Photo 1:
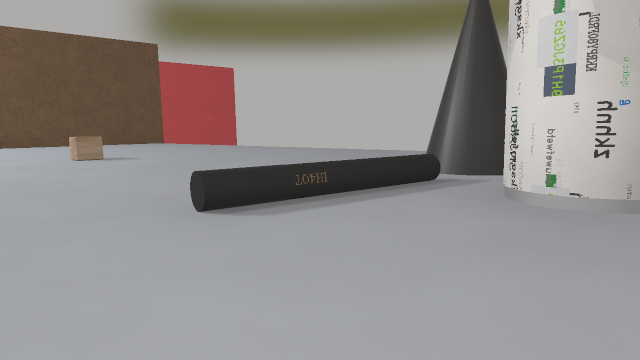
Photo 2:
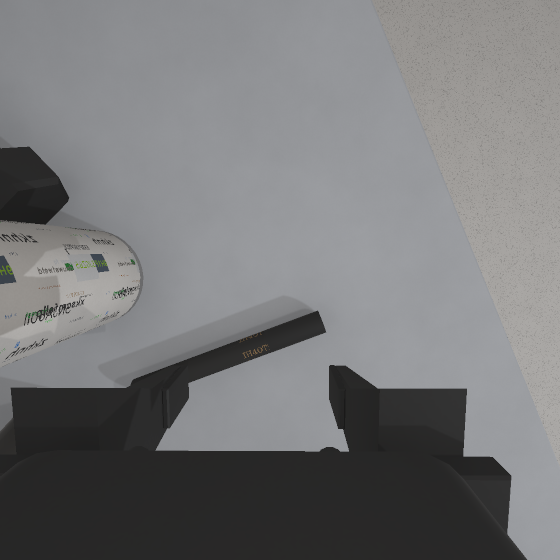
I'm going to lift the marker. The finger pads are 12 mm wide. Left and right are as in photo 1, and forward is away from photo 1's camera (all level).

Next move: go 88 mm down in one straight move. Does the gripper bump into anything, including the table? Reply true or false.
false
